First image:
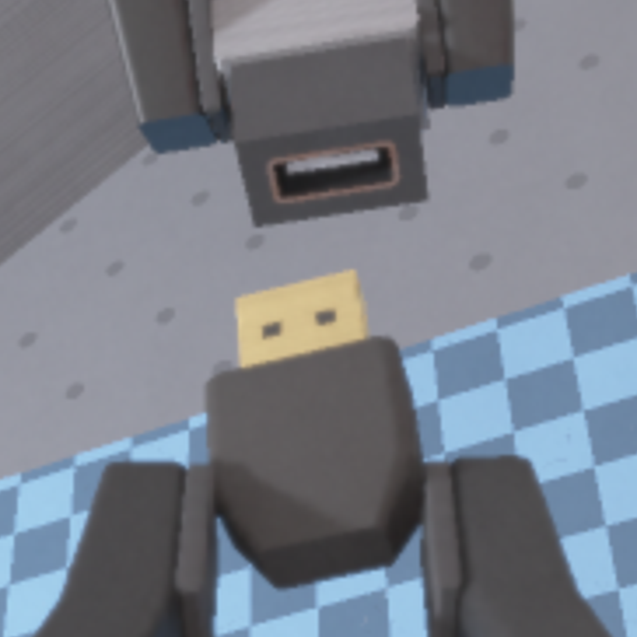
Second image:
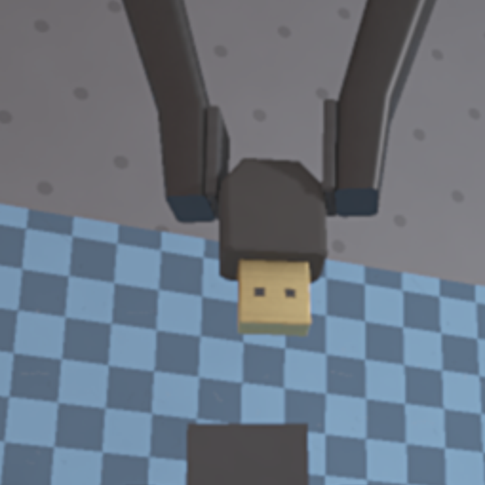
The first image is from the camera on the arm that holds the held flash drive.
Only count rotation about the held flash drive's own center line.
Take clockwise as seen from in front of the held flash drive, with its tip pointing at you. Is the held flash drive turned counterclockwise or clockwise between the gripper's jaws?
clockwise
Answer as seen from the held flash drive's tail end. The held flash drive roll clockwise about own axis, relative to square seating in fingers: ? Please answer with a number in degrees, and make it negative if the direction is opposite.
-13.5
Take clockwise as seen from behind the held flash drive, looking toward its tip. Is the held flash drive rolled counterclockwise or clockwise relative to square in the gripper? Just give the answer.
counterclockwise
